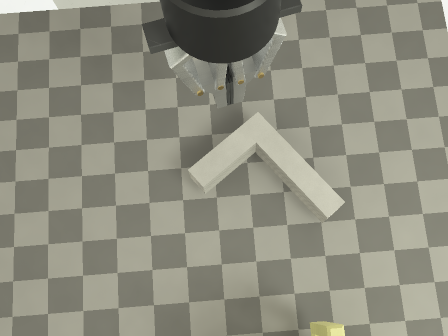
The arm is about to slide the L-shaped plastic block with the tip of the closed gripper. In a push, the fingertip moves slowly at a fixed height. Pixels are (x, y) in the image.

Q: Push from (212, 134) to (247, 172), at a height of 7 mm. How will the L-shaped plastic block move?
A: It slides, and turns counterclockwise by about 10° (seen from above).
